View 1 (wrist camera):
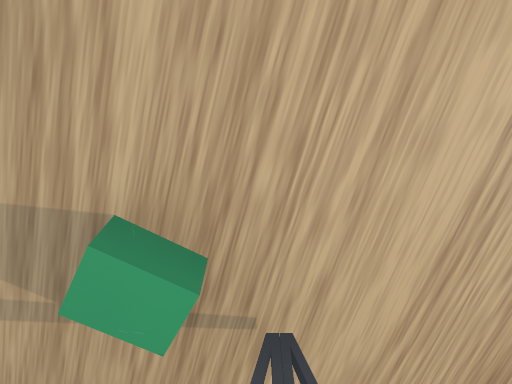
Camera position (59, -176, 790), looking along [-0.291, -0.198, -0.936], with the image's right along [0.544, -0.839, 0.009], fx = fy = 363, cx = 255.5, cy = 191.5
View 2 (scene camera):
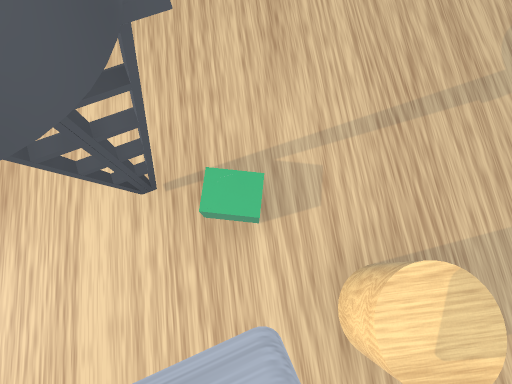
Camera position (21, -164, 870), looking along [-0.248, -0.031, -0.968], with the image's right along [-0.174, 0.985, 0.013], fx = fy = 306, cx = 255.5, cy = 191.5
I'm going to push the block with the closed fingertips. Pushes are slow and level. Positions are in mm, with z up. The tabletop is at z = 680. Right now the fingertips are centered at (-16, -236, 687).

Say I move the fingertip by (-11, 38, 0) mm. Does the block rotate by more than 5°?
Yes
